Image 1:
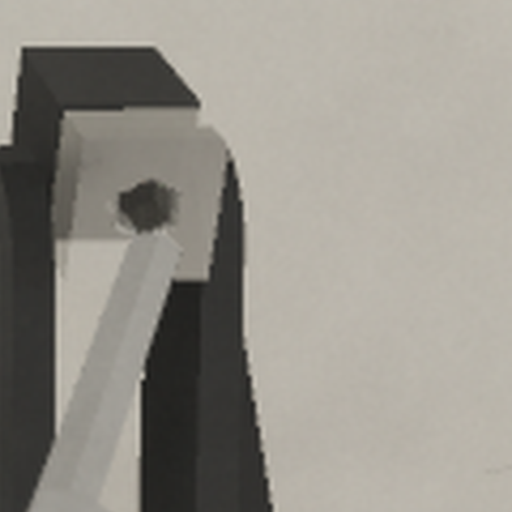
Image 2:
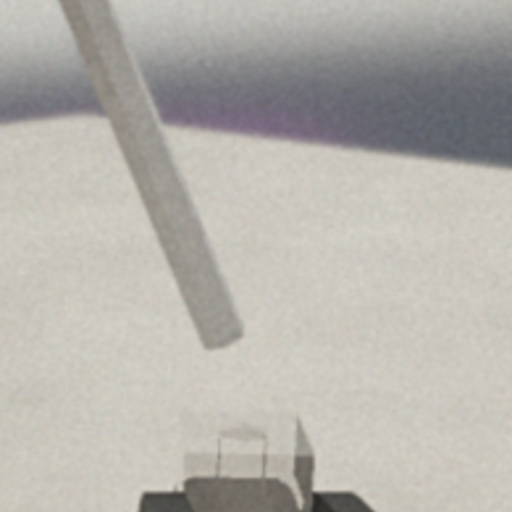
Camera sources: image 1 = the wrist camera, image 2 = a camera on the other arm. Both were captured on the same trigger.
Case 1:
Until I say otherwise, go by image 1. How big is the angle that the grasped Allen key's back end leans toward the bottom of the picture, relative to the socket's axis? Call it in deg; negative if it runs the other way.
3.6
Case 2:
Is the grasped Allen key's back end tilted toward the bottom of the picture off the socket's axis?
Yes
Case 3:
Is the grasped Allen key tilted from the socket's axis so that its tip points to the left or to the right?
Right
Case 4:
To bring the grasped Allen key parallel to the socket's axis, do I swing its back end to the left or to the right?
Right
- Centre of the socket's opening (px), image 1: (146, 210)
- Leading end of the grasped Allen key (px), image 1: (152, 253)
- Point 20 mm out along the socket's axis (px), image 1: (219, 315)
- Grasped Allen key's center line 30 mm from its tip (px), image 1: (86, 440)
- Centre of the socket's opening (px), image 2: (243, 431)
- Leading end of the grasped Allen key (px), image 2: (225, 341)
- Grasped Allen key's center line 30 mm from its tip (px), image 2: (106, 53)
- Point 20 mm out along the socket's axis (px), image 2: (254, 232)
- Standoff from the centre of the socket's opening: 9.2 mm
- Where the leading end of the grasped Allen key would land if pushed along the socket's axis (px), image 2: (220, 430)
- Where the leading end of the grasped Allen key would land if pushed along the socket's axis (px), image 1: (121, 207)
